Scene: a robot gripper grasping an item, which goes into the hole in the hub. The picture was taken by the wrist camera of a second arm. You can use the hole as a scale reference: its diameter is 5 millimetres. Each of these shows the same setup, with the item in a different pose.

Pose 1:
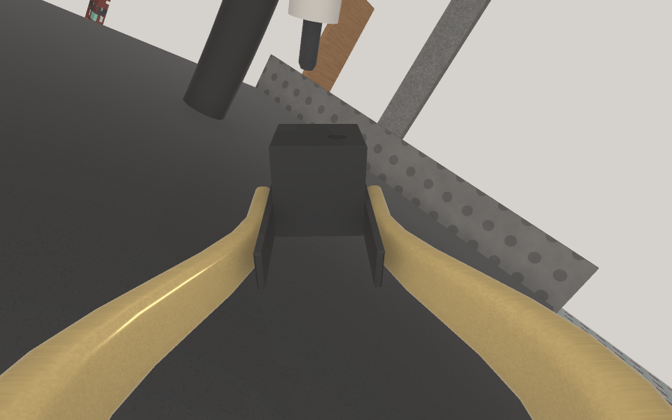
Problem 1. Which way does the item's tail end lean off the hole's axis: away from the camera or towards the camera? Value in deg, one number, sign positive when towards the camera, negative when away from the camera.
8

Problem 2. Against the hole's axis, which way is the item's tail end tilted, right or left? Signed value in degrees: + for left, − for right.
-9

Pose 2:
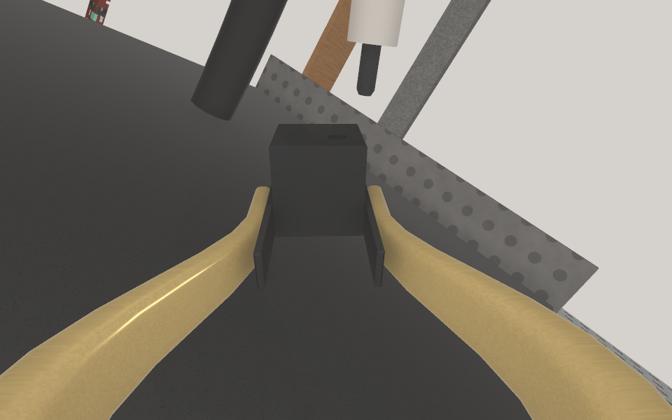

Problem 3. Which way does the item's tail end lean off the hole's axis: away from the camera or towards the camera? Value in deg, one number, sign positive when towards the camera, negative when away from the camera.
0

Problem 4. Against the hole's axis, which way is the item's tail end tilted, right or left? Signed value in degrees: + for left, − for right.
-6

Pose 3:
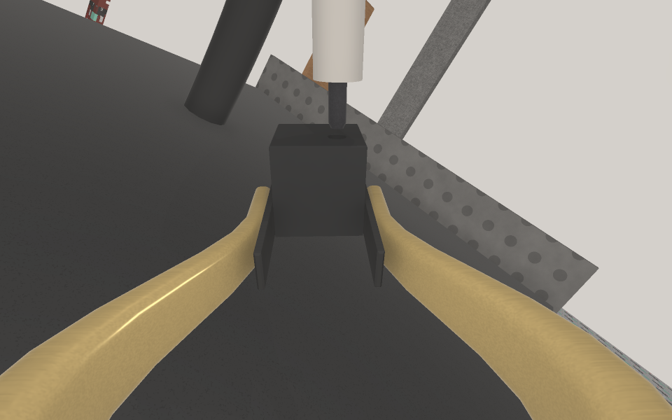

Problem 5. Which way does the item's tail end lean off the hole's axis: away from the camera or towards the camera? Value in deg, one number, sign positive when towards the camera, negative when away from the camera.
0

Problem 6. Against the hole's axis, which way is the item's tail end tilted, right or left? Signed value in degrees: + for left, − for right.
0

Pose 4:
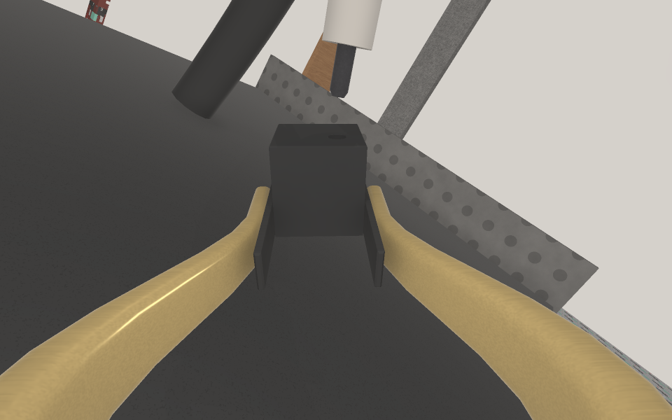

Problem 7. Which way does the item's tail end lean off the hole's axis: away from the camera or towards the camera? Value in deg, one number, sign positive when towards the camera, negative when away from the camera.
-4

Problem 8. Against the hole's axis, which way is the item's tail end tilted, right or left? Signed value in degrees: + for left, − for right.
-10

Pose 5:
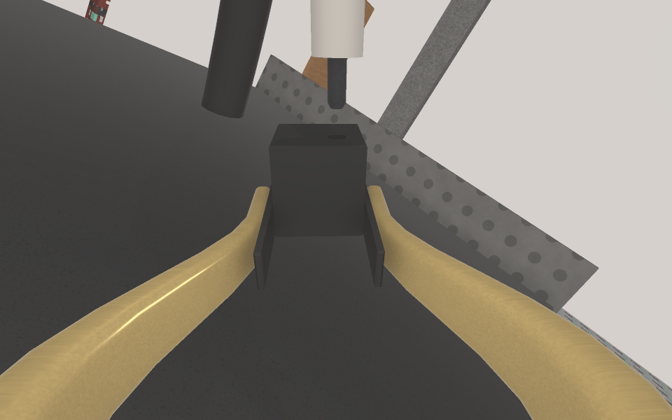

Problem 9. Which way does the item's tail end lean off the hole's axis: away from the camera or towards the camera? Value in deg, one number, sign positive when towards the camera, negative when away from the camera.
0

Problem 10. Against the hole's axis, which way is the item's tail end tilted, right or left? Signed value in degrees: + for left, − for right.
0

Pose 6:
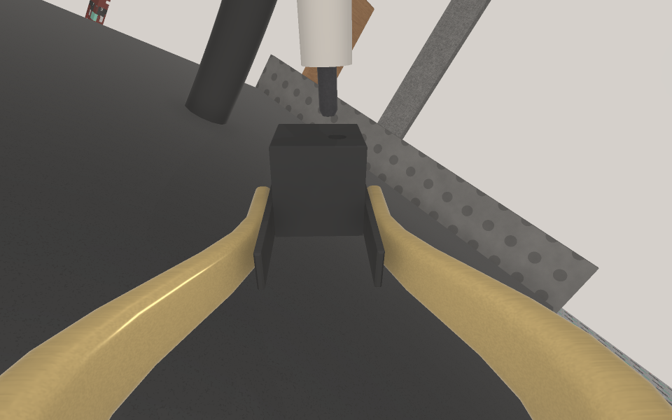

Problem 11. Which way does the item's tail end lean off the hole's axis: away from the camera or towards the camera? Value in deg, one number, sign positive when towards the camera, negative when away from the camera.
1

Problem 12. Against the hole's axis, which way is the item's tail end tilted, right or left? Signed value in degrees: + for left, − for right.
2

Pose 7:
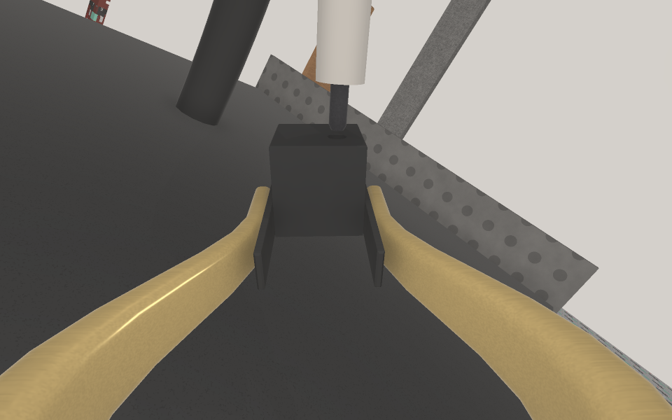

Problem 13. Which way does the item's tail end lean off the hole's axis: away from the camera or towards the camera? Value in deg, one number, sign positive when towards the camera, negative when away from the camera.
-1

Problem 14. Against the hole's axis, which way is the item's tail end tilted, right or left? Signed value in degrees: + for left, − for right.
-3

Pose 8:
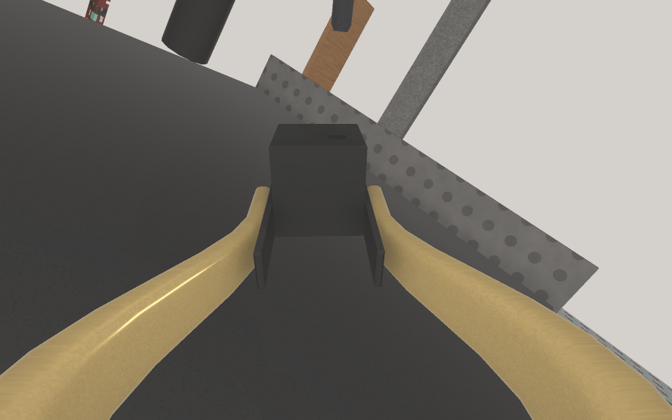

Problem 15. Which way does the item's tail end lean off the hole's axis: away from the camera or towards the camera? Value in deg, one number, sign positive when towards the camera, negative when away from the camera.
-2

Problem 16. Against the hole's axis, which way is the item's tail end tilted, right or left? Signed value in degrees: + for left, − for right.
-5
